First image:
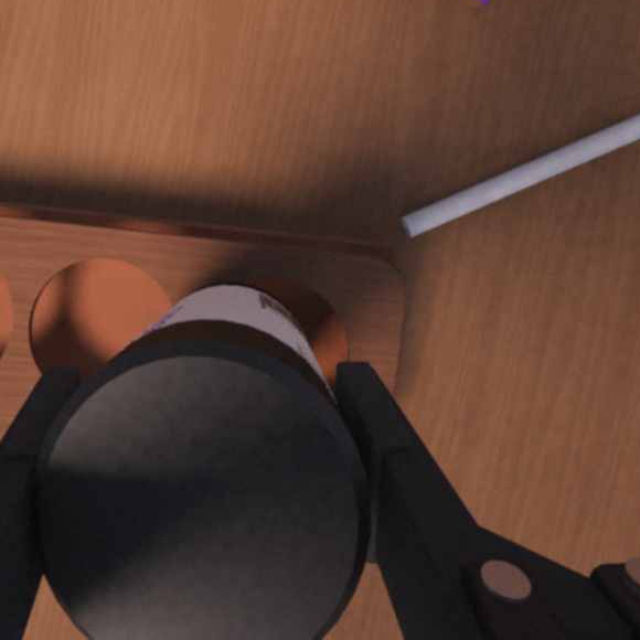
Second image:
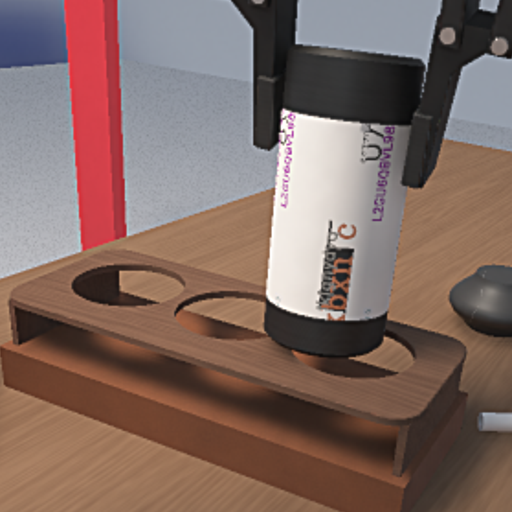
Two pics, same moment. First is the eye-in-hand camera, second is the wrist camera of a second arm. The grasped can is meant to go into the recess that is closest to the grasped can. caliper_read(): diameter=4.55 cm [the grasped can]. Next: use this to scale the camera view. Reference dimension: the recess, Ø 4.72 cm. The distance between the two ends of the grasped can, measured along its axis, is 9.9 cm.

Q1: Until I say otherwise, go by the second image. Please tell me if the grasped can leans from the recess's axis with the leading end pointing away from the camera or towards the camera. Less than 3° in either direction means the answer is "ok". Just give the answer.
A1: Towards
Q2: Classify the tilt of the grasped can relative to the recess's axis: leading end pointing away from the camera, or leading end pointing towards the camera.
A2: Towards
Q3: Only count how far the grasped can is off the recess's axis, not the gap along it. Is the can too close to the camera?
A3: No.
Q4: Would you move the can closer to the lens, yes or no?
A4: Yes
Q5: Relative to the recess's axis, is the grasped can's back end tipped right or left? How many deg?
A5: Right, 1°
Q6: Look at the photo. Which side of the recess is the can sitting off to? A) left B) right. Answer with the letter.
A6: A
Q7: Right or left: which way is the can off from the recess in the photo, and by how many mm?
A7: Left, 11.7 mm
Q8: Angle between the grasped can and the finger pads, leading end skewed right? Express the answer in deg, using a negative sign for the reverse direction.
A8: 5
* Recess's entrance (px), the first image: (270, 354)
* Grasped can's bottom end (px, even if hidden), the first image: (230, 357)
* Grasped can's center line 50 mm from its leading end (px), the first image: (220, 405)
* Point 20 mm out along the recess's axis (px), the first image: (272, 376)
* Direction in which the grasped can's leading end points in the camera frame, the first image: [0.07, 0.04, 1.00]
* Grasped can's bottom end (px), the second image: (323, 336)
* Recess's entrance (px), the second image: (353, 348)
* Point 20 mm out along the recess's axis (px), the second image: (358, 298)
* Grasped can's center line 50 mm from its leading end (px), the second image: (339, 203)
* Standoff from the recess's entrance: 2.1 mm
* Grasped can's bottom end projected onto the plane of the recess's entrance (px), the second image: (322, 341)
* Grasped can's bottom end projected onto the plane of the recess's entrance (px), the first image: (231, 355)
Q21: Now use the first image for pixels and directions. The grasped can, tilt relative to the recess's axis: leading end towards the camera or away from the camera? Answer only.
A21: Away
